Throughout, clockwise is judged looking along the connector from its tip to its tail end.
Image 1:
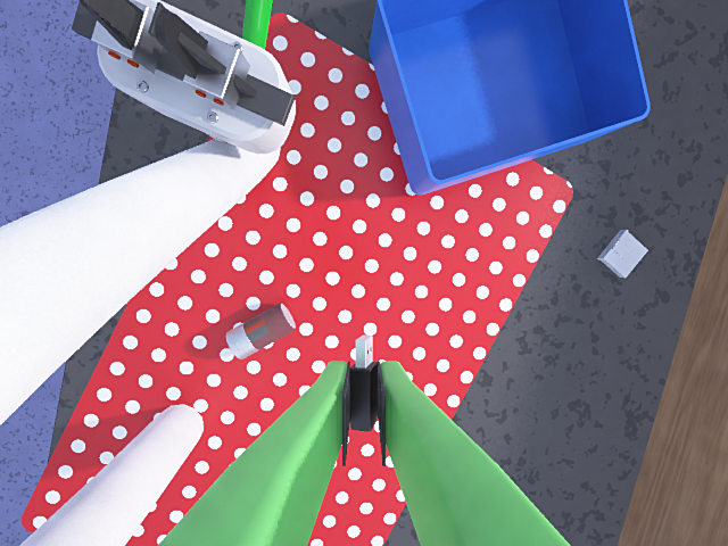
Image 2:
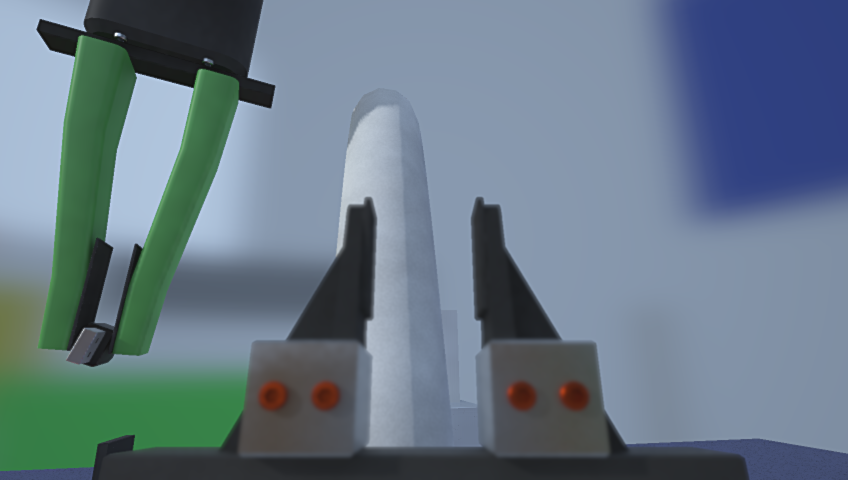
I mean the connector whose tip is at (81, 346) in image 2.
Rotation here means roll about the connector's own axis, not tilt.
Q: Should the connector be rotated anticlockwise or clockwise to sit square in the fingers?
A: anticlockwise
